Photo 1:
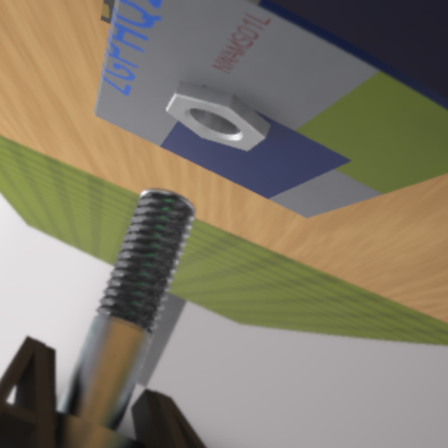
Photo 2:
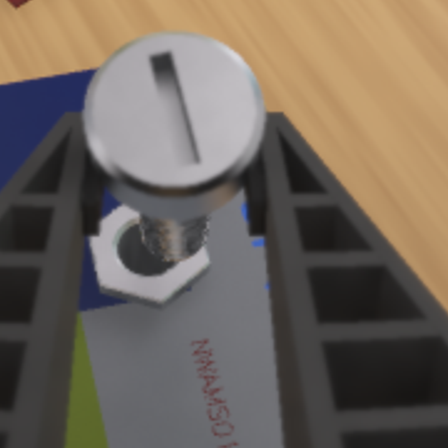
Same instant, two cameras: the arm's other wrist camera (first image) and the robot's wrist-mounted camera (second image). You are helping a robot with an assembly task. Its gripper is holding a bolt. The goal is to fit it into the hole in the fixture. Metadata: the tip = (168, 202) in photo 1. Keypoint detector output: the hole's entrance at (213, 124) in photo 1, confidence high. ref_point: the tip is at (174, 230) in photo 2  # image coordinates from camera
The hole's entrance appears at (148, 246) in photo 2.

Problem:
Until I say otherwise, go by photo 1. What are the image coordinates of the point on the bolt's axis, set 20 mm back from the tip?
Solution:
(135, 293)
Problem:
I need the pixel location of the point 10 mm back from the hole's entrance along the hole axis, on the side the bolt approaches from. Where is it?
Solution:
(196, 164)
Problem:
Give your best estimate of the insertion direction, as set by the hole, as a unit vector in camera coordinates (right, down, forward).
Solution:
[0.43, -0.88, 0.21]
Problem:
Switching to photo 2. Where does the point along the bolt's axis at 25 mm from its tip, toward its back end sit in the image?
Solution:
(174, 186)
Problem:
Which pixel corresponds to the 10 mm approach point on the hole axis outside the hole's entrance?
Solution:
(147, 220)
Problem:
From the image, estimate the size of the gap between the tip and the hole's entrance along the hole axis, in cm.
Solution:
2.2
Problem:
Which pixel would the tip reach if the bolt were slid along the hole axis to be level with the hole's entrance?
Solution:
(174, 287)
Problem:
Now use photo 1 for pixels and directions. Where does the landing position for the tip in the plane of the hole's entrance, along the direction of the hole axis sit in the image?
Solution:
(211, 106)
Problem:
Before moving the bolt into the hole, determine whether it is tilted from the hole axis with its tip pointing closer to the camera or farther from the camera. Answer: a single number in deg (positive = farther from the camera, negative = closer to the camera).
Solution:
+13.5
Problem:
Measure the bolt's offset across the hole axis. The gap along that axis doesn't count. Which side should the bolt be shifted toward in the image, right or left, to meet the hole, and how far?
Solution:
Right, 2 mm
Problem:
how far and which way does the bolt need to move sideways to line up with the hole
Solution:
2 mm right
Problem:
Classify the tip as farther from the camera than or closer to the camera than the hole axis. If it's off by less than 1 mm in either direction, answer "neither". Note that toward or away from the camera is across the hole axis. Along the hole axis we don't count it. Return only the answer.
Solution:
closer
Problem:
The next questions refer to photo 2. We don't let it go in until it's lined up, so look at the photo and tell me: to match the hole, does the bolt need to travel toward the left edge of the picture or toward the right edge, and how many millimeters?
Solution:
Toward the left edge, 5 mm
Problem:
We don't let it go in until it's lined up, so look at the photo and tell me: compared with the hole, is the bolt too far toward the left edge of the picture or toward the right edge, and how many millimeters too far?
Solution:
Toward the right edge, 5 mm
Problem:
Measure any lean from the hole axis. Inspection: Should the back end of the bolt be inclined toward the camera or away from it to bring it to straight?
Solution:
The back end should be inclined 14.3° away from the camera.
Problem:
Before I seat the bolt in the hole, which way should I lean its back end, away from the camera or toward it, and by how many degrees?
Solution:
Away from the camera, by 14.3 degrees.
